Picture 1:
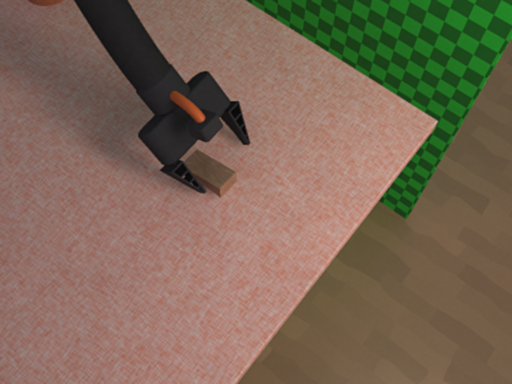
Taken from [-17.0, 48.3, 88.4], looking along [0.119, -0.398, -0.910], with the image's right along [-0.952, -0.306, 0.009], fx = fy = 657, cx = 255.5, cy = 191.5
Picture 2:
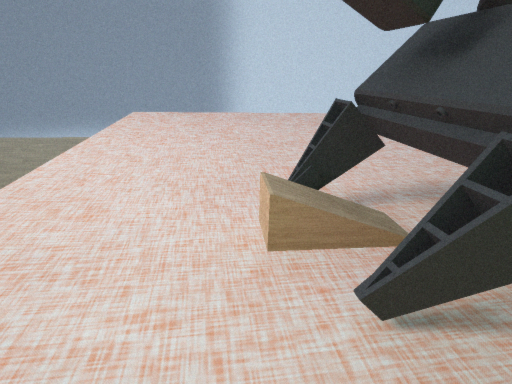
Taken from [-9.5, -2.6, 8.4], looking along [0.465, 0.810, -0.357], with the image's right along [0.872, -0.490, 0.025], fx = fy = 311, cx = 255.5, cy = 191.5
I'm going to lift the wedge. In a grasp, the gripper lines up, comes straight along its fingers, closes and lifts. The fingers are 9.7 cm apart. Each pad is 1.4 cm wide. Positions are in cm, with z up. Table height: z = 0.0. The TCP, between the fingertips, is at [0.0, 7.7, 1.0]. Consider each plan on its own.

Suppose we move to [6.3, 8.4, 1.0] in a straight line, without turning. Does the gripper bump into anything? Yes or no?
No

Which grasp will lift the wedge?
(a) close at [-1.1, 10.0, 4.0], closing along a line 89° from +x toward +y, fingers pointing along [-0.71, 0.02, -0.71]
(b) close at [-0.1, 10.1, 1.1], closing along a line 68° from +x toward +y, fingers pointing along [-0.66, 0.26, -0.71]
(b)

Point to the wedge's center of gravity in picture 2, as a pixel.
[315, 215]

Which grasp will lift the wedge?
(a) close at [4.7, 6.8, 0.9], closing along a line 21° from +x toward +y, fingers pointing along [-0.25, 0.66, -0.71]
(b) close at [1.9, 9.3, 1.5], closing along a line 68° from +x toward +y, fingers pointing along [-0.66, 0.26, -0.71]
(b)

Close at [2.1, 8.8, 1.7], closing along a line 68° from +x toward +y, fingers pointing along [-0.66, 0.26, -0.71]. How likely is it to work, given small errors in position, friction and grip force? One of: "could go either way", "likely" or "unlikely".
likely

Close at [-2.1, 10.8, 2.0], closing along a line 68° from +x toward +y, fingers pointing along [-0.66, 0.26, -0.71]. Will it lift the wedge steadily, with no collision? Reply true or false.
true

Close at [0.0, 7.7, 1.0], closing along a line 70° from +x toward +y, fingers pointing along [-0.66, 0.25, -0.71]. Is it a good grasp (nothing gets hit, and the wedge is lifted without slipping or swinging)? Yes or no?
Yes
